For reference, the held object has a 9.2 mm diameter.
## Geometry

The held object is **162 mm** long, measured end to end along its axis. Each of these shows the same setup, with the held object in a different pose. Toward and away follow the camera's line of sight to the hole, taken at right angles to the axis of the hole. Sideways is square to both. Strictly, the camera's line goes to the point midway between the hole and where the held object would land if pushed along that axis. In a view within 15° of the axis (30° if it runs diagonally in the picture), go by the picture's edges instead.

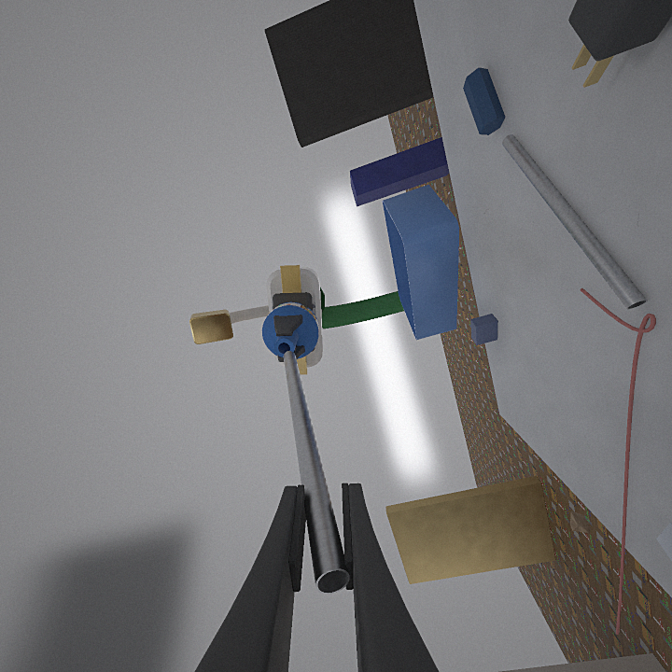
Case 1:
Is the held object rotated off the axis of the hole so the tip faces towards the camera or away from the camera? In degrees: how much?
away, 4.8°

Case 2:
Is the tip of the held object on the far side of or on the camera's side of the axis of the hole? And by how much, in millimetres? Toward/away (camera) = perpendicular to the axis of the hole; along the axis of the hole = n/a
camera's side, 3.2 mm
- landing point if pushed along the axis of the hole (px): (292, 347)

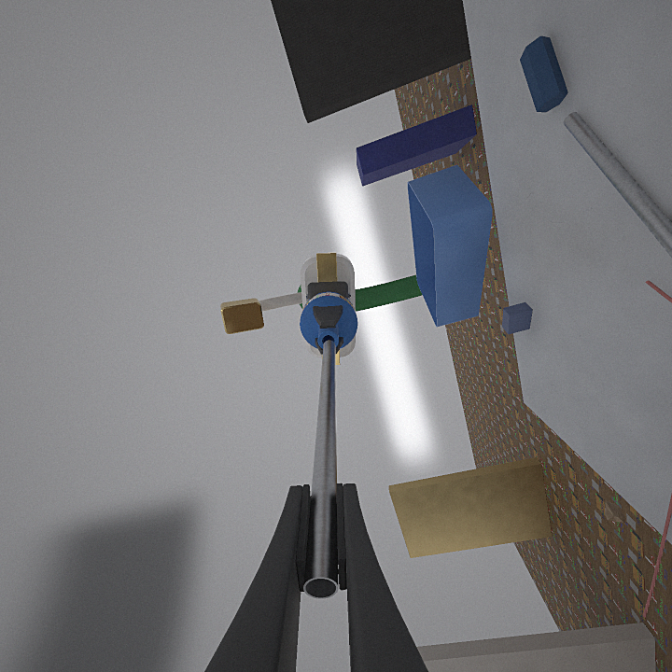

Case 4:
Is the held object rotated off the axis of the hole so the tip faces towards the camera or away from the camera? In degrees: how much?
away, 0.3°

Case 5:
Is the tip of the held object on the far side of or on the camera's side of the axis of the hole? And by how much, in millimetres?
camera's side, 1.0 mm
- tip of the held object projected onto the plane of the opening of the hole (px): (329, 339)

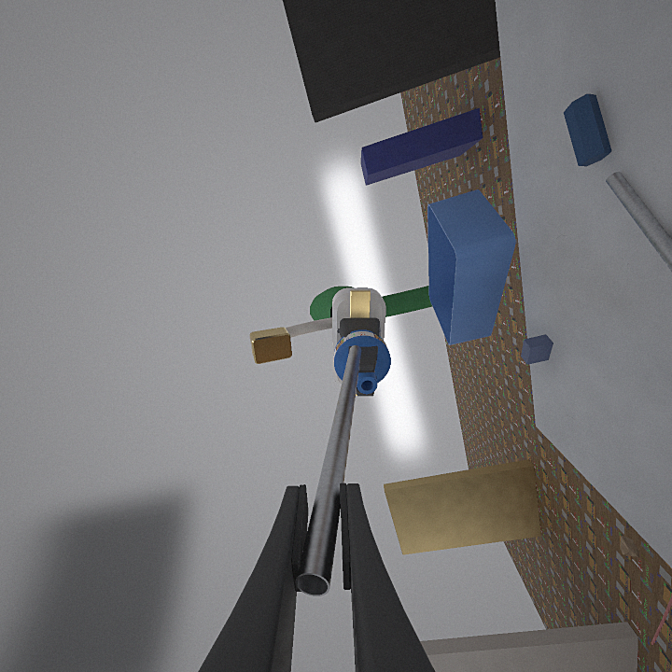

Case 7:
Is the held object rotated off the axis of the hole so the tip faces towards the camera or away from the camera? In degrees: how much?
away, 4.7°

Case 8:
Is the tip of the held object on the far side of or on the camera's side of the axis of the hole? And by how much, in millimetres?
camera's side, 34.6 mm
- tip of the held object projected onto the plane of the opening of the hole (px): (355, 349)

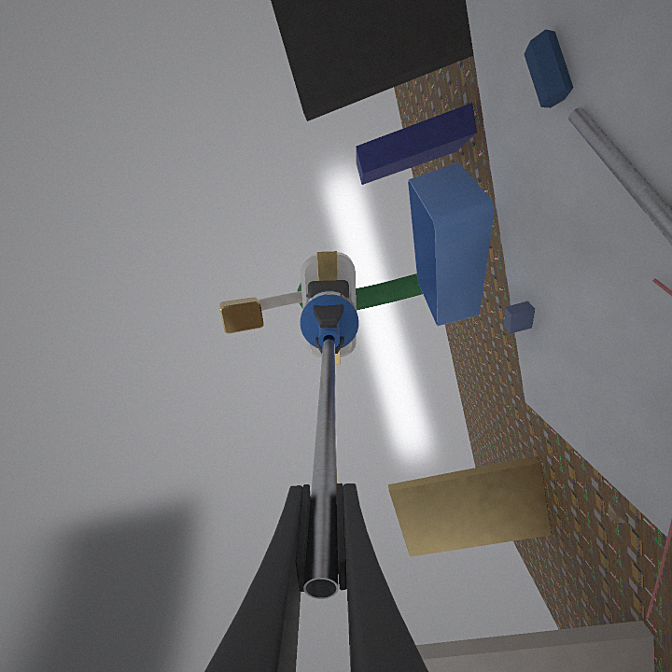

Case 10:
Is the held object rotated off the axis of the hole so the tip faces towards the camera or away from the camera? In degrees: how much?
away, 0.2°

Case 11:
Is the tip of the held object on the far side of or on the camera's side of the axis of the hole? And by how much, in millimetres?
0.0 mm
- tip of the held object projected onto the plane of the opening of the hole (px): (328, 340)

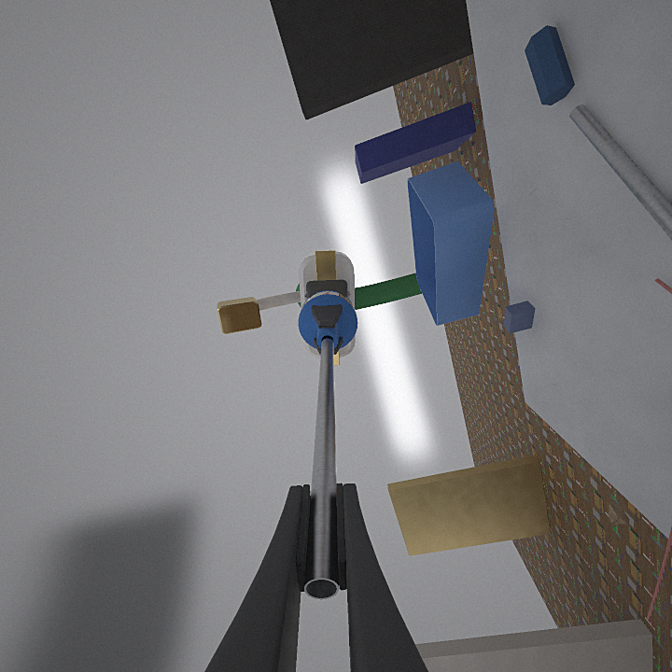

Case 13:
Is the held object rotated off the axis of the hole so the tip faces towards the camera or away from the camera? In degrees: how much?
0.0°

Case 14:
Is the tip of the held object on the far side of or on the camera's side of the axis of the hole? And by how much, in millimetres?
0.0 mm
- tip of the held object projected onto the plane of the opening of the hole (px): (327, 341)

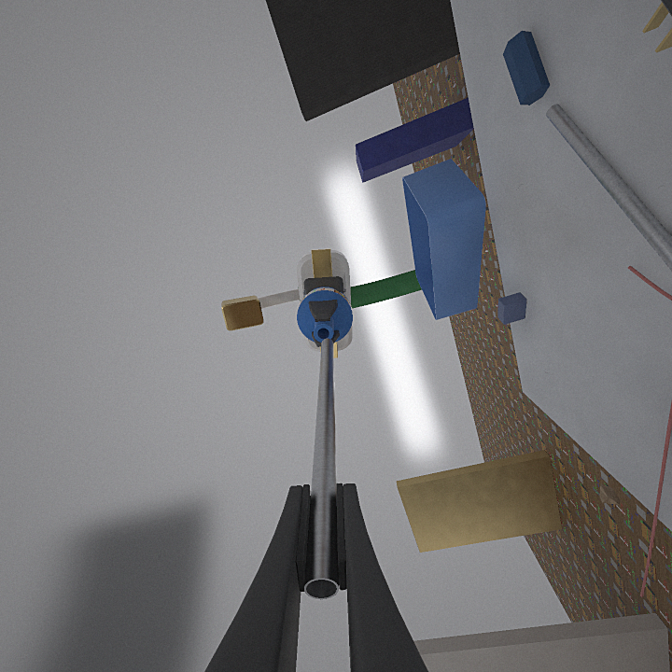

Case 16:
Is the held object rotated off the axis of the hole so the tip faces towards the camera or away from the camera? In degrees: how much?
away, 0.1°

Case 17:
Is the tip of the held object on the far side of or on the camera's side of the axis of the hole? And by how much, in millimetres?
camera's side, 1.1 mm
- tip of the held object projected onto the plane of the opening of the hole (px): (328, 332)

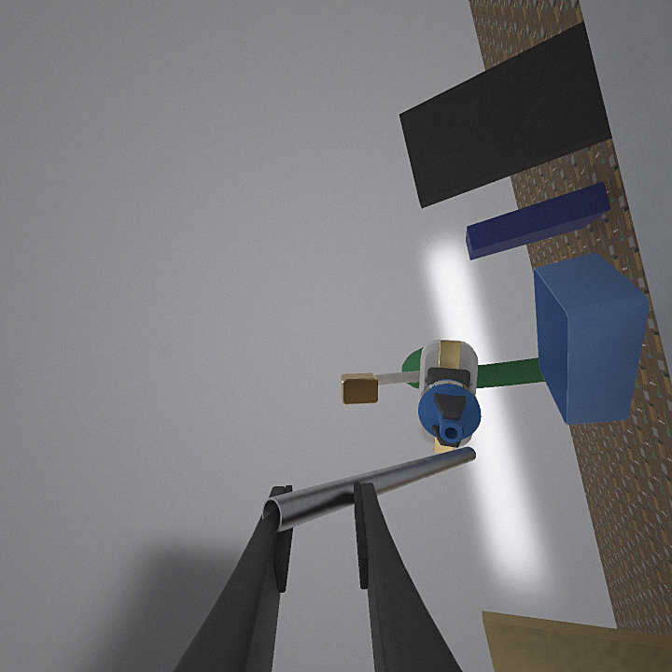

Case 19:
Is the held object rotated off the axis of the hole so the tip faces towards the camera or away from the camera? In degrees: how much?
away, 23.8°

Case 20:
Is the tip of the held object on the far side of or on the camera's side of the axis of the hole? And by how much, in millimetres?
camera's side, 0.3 mm
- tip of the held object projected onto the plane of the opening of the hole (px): (464, 432)
